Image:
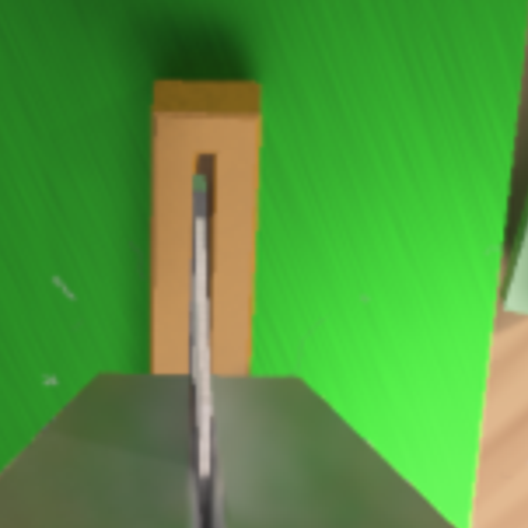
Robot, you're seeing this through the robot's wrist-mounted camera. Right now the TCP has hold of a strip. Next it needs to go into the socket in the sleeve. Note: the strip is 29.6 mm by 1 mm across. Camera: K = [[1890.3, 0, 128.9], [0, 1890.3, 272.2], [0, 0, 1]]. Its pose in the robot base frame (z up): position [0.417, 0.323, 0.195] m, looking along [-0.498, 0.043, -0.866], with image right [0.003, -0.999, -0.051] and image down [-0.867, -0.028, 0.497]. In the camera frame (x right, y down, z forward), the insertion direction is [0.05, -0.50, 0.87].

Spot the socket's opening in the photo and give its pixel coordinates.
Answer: (201, 303)
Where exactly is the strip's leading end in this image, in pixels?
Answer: (194, 337)
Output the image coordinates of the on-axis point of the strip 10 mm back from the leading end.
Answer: (195, 390)
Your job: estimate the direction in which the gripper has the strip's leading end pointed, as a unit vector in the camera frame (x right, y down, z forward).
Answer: [0.02, -0.39, 0.92]
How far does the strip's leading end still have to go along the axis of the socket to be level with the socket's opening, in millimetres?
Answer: 12.0 mm
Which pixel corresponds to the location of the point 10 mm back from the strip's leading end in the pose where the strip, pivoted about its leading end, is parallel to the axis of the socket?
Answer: (192, 403)
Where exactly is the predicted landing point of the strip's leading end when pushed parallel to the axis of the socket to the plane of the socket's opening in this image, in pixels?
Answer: (197, 267)
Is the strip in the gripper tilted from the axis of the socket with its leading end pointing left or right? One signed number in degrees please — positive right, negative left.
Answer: -2
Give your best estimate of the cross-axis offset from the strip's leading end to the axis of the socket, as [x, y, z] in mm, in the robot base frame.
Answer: [-3.7, -0.4, 0.0]
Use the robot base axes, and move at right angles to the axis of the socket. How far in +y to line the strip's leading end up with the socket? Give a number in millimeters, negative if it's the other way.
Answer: -0.4
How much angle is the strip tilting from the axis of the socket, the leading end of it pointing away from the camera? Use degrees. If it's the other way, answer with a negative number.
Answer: +7
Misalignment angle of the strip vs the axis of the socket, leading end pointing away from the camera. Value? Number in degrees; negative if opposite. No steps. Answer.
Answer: +7
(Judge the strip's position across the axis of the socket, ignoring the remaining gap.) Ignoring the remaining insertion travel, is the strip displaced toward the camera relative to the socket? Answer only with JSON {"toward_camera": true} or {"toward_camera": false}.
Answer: {"toward_camera": true}
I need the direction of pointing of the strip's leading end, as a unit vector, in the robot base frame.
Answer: [-0.12, 0.03, -0.99]
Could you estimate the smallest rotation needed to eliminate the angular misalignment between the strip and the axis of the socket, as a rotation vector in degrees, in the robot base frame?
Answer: [-2, -7, 0]
